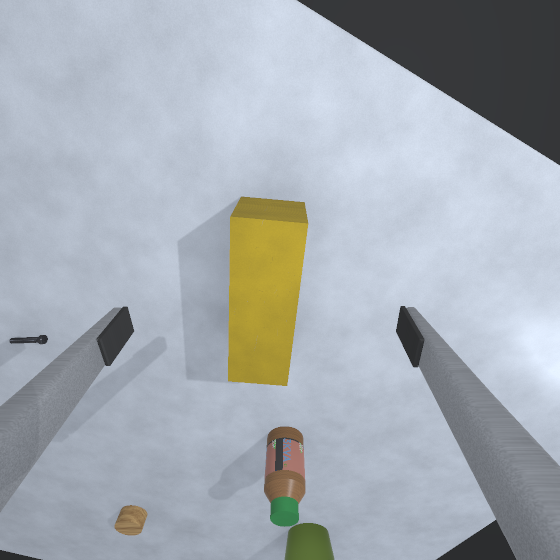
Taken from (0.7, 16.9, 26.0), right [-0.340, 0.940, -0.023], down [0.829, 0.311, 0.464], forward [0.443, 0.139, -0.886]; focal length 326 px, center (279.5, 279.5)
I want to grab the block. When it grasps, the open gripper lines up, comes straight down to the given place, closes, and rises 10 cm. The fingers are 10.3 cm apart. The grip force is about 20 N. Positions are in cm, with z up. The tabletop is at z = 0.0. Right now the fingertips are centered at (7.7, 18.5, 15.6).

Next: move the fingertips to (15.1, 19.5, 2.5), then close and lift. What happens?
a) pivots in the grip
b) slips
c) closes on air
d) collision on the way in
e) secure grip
e
